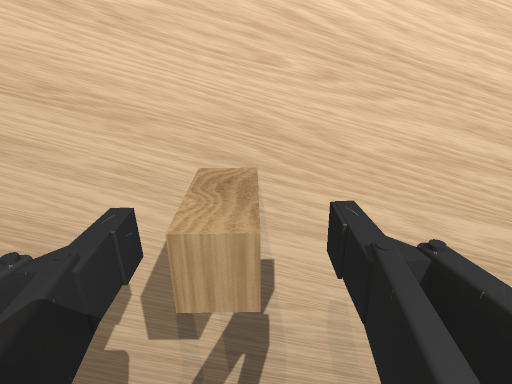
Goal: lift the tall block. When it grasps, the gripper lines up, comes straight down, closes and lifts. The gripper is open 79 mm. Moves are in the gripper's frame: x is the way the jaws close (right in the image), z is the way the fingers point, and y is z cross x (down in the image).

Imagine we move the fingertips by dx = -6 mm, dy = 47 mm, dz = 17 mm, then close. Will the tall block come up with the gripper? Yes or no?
No

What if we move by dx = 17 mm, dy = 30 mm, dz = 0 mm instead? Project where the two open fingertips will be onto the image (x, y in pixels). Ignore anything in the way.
[186, 288] and [360, 282]

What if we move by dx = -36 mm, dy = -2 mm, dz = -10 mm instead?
[36, 245] and [240, 238]

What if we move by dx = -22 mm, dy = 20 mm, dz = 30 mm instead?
[123, 238] and [271, 233]
